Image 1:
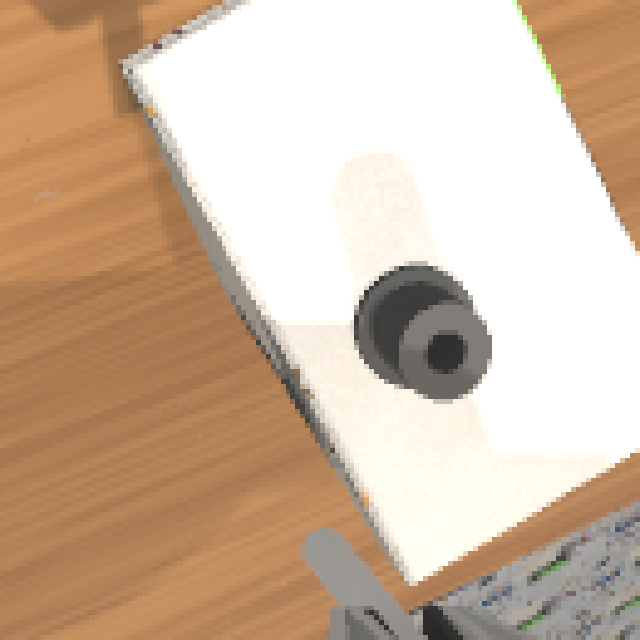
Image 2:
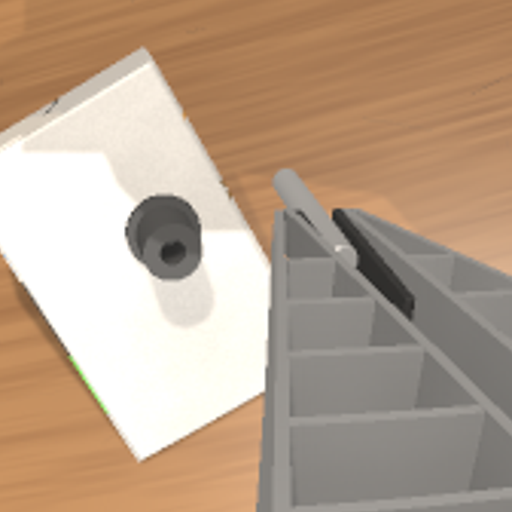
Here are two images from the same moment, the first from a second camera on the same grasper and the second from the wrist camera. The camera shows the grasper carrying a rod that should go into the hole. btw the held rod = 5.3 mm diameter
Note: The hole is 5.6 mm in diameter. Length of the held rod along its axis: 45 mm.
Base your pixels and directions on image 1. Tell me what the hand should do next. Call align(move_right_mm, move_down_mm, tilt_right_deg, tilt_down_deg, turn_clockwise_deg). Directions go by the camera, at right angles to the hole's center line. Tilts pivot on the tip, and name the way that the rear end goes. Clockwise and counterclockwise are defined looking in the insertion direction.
align(18.9, -20.3, -3, 0, 0)
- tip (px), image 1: (322, 546)
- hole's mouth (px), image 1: (446, 352)
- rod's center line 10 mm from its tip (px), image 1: (346, 577)
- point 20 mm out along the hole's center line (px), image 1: (497, 396)
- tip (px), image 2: (285, 180)
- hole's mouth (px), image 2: (173, 252)
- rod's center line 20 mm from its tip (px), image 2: (308, 212)
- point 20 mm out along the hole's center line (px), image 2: (189, 288)
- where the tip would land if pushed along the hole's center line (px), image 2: (265, 159)
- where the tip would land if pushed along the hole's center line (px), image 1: (293, 503)
